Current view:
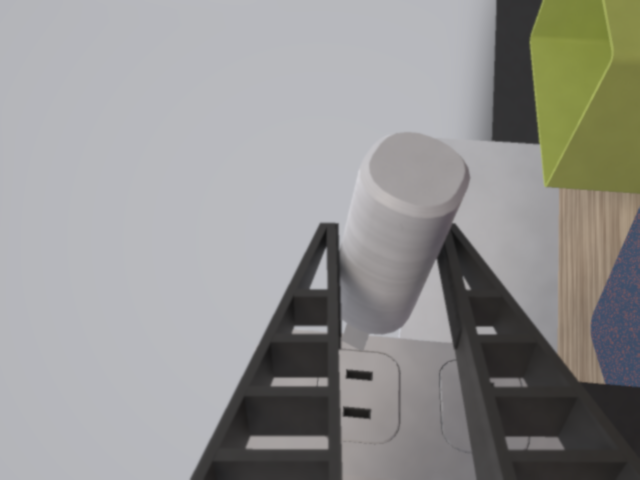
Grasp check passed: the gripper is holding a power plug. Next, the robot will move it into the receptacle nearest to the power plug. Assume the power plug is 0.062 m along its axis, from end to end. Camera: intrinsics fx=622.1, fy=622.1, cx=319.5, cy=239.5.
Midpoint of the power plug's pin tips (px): [362, 327]
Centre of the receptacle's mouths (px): [358, 393]
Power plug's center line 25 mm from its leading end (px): [380, 274]
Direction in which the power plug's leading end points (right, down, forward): [-0.12, 0.62, 0.77]
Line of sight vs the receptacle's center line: 31°
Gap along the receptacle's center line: 24.4 mm
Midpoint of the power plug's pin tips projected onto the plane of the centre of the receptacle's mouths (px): [357, 376]

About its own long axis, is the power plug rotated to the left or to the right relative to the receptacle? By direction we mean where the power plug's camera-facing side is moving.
Left

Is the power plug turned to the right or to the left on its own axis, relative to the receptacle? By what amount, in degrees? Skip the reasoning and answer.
Left, 21°

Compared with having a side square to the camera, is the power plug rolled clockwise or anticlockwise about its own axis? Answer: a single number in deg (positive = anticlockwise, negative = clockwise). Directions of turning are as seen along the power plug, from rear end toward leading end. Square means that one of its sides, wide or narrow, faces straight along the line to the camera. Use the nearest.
-9

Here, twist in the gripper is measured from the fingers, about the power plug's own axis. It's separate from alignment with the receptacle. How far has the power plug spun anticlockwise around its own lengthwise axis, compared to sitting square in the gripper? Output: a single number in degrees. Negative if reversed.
-27

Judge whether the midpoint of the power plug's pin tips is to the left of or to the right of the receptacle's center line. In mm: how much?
Left, 0.6 mm

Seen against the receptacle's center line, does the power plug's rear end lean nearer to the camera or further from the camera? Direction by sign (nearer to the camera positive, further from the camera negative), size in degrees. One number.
5

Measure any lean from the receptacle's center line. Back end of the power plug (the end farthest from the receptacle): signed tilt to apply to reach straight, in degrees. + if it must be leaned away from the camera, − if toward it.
5°

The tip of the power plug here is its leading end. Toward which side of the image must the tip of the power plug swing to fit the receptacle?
Right

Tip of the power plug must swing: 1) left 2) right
2

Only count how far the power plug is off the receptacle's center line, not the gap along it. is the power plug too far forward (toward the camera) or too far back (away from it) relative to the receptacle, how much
too far back, 5.9 mm

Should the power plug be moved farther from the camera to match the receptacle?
No
